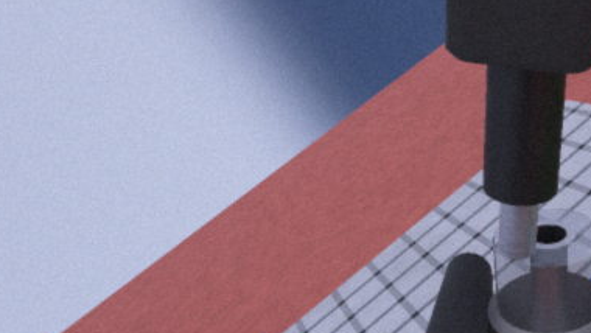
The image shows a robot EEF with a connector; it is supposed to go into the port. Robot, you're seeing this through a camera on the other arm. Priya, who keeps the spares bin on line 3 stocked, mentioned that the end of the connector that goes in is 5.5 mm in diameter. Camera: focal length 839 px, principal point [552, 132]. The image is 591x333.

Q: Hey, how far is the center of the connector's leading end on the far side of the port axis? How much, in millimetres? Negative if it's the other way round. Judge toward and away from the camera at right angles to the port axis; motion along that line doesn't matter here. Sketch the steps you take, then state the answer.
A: Leading end at [516, 252], port at [548, 234]
Gap along the axis ≈ 0.3 mm
Pushed straight in, it lands at [516, 254]
Its miss has a component of 18.8 px closer to the camera
Scale that way ≈ 3.53 px/mm
Offset = 18.8 / 3.53 = 5.3 mm
=> -5.3

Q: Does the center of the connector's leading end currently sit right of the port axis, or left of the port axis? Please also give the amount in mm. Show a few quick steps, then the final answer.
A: Leading end at [516, 252], port at [548, 234]
Gap along the axis ≈ 0.3 mm
Pushed straight in, it lands at [516, 254]
Its miss has a component of 31.9 px left
Scale that way ≈ 6.72 px/mm
Offset = 31.9 / 6.72 = 4.7 mm
=> 4.7 mm left

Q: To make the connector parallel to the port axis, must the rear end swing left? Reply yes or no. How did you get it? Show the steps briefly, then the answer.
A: Leading end at [516, 252]
20 mm back along its center line: [523, 128]
If it were straight, that would be at [510, 126]
The difference has a component of 12.8 px right
At about 7.37 px/mm, that's 12.8 / 7.37 = 1.7 mm
Its rear end leans asin(1.7 / 20) = 5° that way, so its leading end points left
=> yes

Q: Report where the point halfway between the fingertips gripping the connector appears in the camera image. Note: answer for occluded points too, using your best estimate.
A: [534, 35]

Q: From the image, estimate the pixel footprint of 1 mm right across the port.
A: 6.6

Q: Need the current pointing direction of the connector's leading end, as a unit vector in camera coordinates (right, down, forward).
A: [-0.06, 0.90, 0.43]

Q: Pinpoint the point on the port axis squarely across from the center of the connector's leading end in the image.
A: [547, 232]
